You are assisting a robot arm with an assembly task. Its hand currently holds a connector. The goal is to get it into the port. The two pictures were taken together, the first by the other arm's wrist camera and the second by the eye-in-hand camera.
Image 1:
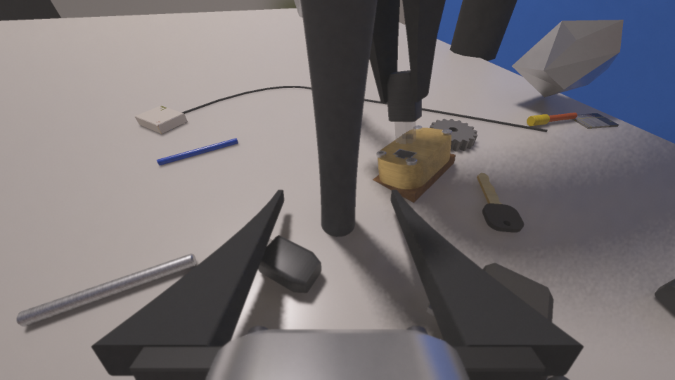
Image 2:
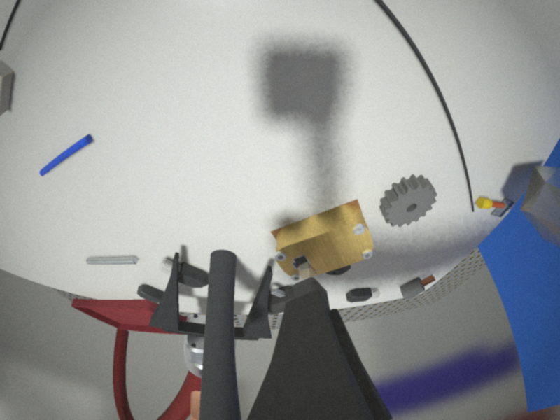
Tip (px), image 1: (405, 141)
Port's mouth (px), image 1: (404, 153)
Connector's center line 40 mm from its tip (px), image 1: (403, 77)
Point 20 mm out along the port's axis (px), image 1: (404, 124)
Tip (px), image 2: (308, 268)
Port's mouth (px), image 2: (302, 263)
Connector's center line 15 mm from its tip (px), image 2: (310, 288)
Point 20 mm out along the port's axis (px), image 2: (303, 289)
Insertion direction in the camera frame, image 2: [0.04, -0.59, 0.80]
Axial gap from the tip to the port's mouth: 7 mm
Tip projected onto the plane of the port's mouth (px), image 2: (307, 260)
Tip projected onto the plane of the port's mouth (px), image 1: (406, 150)

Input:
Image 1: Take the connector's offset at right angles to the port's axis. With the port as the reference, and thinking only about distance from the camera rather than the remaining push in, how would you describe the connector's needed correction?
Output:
Closer to the camera

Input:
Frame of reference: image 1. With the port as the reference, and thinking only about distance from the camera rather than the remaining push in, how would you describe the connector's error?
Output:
Further from the camera than the target

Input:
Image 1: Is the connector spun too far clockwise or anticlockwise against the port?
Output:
anticlockwise

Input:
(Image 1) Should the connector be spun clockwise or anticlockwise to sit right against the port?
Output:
clockwise

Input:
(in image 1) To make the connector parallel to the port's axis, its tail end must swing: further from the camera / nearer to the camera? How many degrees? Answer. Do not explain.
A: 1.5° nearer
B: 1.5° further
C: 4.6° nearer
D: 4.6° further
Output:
C

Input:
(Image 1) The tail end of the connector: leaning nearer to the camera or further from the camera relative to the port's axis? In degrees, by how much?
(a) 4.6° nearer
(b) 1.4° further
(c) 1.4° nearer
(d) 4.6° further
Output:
d

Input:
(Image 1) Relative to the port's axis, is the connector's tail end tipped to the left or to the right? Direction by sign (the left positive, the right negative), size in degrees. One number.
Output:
1.0

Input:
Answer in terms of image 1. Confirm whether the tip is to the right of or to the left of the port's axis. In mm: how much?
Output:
Right, 1 mm

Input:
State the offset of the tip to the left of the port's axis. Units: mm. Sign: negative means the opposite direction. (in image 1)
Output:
-1

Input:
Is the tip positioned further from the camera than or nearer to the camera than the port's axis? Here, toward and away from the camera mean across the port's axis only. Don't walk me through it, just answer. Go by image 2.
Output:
Nearer

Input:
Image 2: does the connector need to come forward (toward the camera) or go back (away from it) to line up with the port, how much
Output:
back, 3 mm
